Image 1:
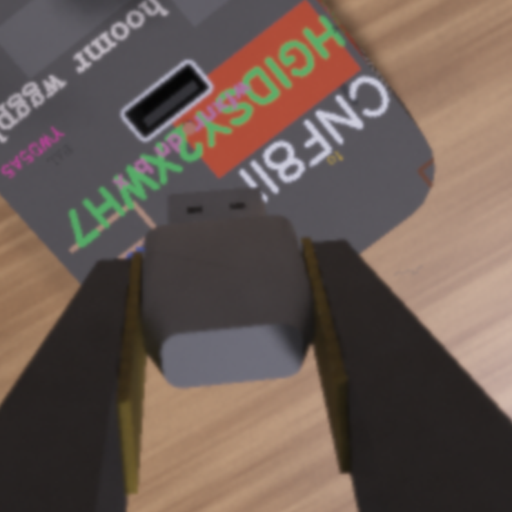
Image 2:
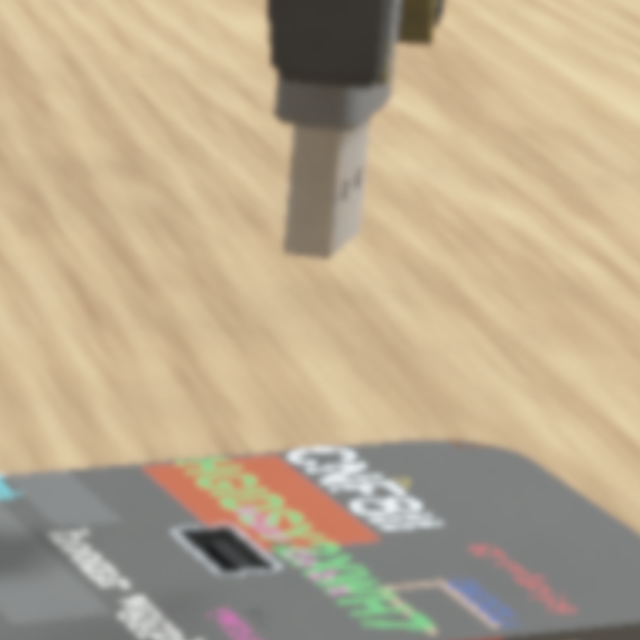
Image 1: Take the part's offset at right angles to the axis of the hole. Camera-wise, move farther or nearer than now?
Nearer
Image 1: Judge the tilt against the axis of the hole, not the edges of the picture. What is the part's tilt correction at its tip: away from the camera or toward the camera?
The tip needs 3° away from the camera.
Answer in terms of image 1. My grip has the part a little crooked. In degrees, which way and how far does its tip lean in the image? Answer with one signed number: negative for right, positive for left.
2°
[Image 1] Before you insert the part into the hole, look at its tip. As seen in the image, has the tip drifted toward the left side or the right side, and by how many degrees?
The left side, 2 degrees
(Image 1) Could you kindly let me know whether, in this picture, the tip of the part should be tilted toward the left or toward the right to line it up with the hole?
The tip should be tilted toward the right.
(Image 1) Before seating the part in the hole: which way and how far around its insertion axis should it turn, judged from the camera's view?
counterclockwise 35°
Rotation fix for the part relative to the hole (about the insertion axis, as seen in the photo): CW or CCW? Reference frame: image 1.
CCW
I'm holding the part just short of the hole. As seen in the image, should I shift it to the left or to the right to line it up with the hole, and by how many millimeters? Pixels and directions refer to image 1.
To the left, 7 mm
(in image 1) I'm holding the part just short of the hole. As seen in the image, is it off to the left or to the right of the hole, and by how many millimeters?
To the right, 7 mm
